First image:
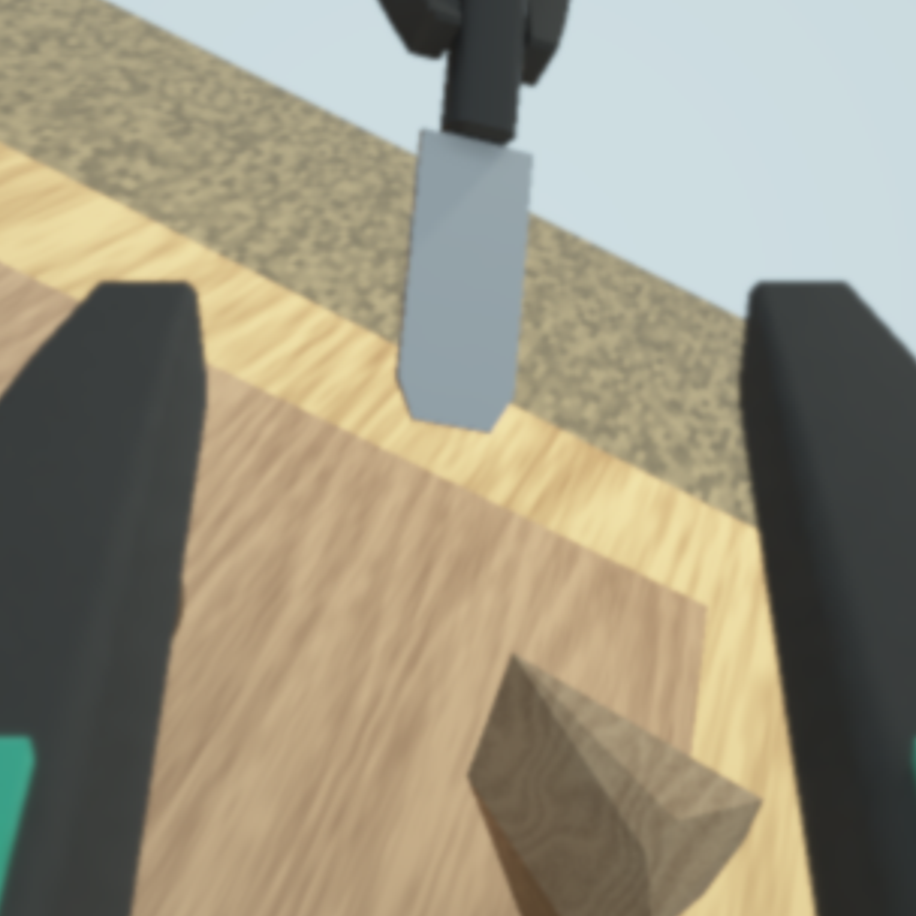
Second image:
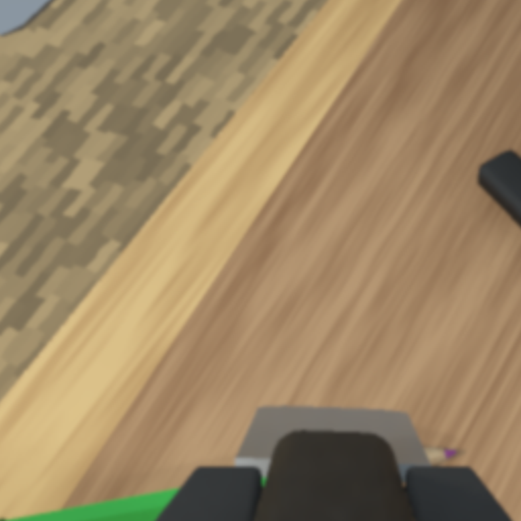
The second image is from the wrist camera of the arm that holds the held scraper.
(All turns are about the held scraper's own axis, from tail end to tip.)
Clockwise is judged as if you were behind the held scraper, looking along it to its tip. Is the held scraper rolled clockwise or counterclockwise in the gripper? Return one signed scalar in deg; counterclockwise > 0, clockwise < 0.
-2
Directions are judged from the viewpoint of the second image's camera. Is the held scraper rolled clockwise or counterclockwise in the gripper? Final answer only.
Clockwise
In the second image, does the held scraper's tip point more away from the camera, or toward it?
Away
